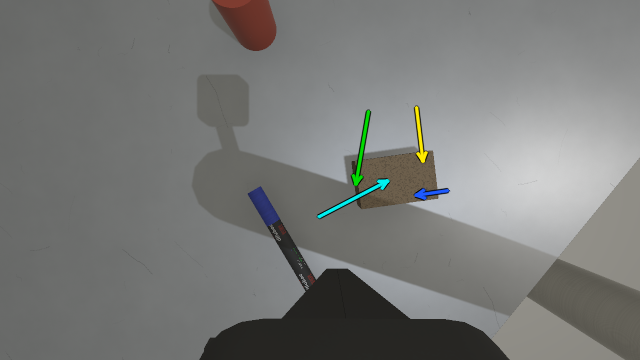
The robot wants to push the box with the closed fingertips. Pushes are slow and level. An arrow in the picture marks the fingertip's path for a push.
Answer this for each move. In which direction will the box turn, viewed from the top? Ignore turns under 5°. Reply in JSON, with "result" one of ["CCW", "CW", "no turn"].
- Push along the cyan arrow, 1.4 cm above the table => {"result": "no turn"}
